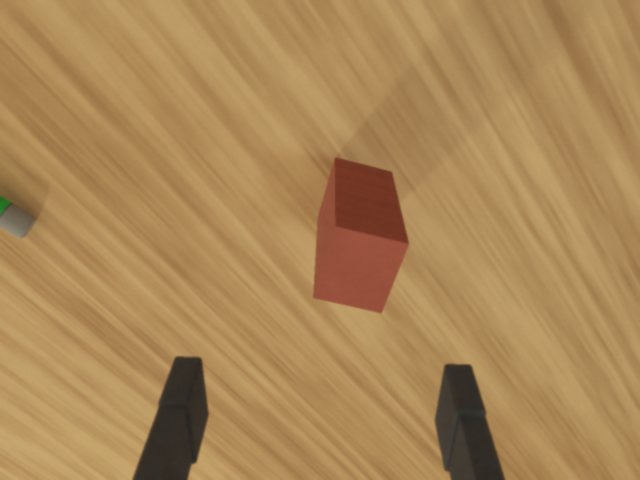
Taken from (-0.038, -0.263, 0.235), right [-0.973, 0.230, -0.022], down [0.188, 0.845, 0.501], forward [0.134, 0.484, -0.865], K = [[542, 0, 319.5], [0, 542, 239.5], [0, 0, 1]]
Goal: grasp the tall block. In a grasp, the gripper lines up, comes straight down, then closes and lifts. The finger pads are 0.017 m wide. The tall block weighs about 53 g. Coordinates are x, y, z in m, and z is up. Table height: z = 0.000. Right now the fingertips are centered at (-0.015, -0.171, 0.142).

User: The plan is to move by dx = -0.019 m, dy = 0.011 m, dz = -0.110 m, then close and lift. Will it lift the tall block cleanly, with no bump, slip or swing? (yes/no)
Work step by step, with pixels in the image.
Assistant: Open fingertips: (312, 204) and (444, 207)
Their height above the table: 0.032 m
Way in: clear.
The fingers overlap it by 0.035 m from their tips.
Width at the pads: 0.031 m
Once gripped, the pads press on it about 5° from head-on.
Weight: about 53 g
Center of mass: (356, 228), 0.012 m horizontally from the middle of where it's gripped
The pads can hold that.
Answer: yes

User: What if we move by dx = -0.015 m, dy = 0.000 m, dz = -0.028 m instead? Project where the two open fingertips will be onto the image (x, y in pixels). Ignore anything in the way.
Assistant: (278, 304) and (476, 309)
